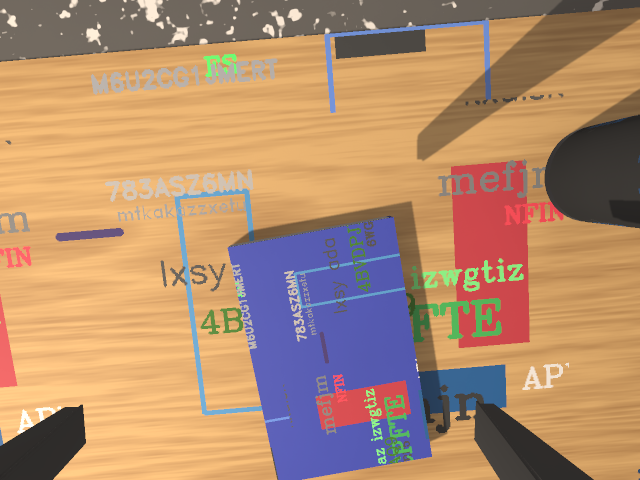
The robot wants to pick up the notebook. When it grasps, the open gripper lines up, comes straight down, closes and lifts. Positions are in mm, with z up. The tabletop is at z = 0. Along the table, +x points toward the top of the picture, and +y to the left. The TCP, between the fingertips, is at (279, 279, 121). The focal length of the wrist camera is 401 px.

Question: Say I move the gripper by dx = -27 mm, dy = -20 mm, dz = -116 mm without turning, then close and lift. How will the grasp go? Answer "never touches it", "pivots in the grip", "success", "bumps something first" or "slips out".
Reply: success
